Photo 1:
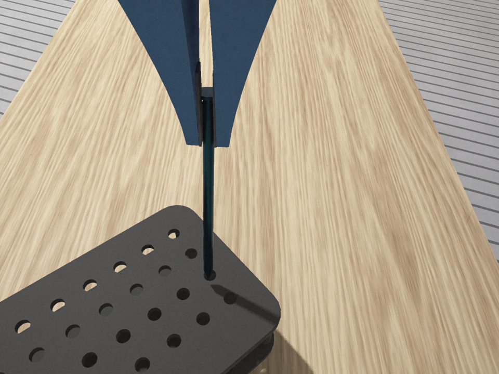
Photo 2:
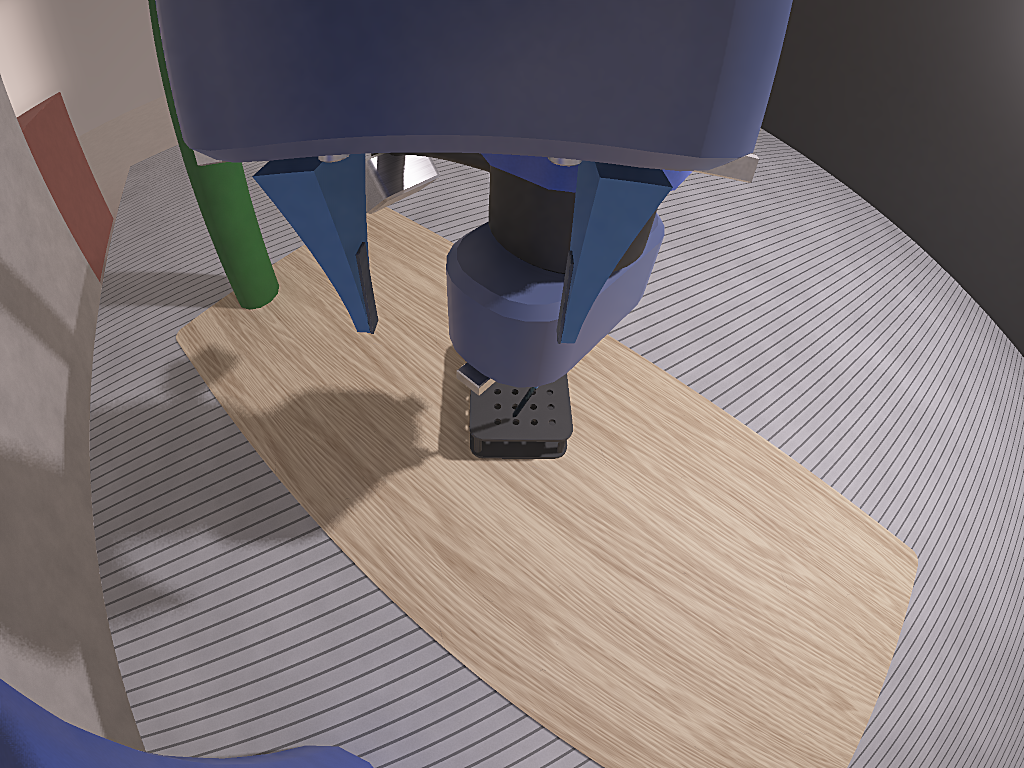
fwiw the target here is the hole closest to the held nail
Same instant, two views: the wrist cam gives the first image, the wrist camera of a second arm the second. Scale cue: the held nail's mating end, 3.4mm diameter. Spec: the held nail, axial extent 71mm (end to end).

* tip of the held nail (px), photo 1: (208, 279)
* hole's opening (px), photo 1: (209, 275)
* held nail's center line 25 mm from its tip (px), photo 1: (208, 225)
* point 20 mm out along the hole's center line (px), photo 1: (208, 245)
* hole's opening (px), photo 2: (516, 421)
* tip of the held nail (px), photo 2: (513, 417)
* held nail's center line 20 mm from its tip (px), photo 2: (521, 405)
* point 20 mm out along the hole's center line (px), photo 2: (518, 405)
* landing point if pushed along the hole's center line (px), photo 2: (512, 418)
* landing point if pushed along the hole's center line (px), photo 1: (208, 282)

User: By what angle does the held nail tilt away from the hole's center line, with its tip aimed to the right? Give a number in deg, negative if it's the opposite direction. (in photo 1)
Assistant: -2

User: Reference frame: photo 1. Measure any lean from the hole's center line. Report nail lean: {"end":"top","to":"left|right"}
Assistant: {"end":"top","to":"right"}

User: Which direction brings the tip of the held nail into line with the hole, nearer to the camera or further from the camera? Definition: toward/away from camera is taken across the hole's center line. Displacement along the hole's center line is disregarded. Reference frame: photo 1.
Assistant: further

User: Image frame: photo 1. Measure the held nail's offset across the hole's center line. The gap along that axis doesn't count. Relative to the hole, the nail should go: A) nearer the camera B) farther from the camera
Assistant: B

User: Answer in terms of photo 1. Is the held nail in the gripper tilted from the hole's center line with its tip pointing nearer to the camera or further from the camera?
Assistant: nearer

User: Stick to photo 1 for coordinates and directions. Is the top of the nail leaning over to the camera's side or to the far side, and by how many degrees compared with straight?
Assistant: To the far side, 15 degrees.

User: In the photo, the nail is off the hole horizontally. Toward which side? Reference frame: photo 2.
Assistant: The left side
